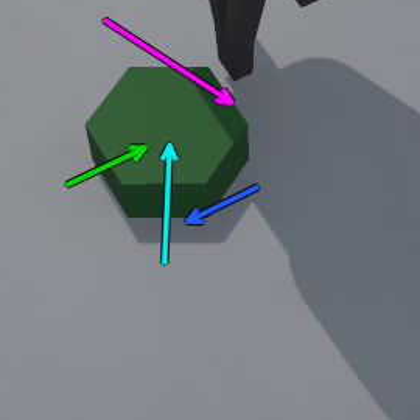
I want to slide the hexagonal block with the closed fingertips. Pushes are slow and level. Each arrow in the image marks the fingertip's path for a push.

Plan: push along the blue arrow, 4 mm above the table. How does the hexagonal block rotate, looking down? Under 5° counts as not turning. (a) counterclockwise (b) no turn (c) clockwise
c
